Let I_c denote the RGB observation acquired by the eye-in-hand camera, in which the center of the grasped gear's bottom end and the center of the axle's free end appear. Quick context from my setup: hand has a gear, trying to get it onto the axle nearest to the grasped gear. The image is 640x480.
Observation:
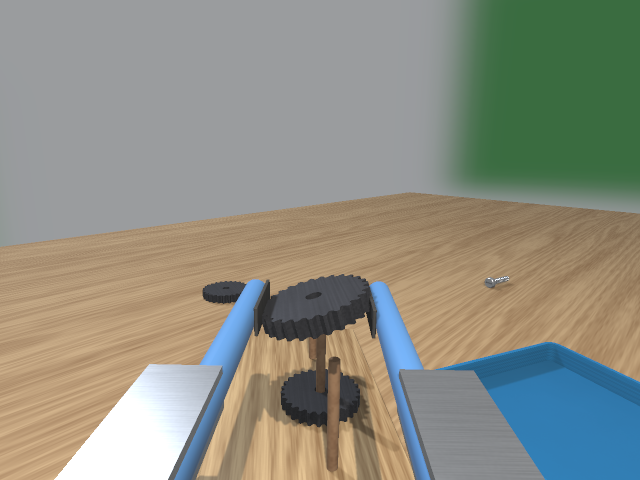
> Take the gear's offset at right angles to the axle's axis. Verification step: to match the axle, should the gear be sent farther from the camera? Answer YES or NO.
YES
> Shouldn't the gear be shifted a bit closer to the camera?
No
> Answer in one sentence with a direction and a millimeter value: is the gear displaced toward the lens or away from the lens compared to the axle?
It is displaced 4.4 mm toward the lens.
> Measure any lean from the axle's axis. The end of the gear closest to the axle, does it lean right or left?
It leans right.
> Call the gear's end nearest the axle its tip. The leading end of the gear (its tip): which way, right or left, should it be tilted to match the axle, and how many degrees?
Left, 15°
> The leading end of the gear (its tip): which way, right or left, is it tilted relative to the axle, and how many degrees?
Right, 15°
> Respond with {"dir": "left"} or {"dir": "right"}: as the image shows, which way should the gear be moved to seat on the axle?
{"dir": "right"}
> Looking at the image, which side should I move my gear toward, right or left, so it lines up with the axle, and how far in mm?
Right, 7.3 mm
